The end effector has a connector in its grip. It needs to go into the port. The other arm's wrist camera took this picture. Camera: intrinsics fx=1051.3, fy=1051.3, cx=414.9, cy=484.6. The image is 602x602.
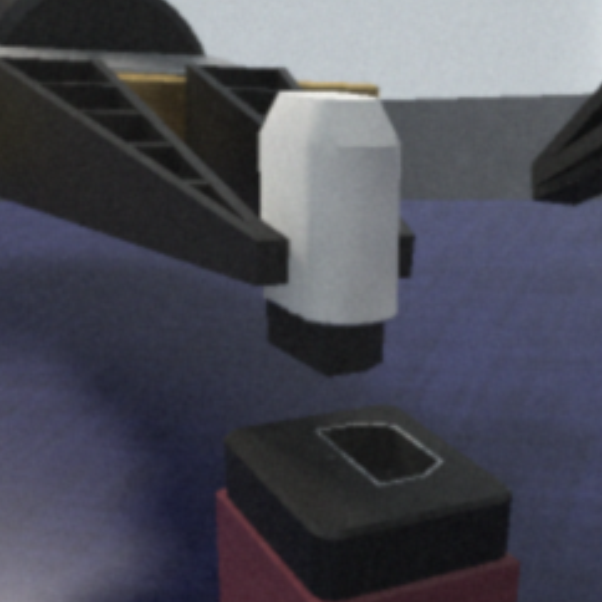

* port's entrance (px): (382, 449)
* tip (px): (328, 355)
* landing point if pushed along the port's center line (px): (327, 428)
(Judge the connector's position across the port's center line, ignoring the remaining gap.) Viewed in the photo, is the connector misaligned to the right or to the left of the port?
Left
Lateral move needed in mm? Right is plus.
9 mm
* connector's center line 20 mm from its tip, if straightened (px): (329, 231)
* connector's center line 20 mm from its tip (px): (328, 229)
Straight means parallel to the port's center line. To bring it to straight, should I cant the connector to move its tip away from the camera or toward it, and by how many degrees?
Tip away from the camera, 3°
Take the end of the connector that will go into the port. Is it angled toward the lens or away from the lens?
Toward the lens
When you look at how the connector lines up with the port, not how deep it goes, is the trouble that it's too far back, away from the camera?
Yes
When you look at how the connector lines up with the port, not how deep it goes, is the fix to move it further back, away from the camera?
No
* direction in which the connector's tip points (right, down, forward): [-0.03, 0.92, 0.39]
